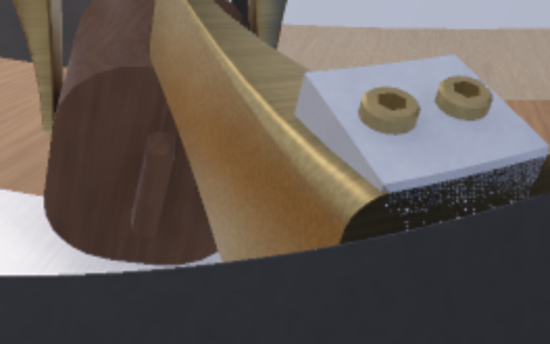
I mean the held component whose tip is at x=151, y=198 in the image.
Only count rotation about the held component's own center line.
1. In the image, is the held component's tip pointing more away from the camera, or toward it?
Toward

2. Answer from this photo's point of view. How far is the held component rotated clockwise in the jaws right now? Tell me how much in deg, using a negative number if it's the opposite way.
+11
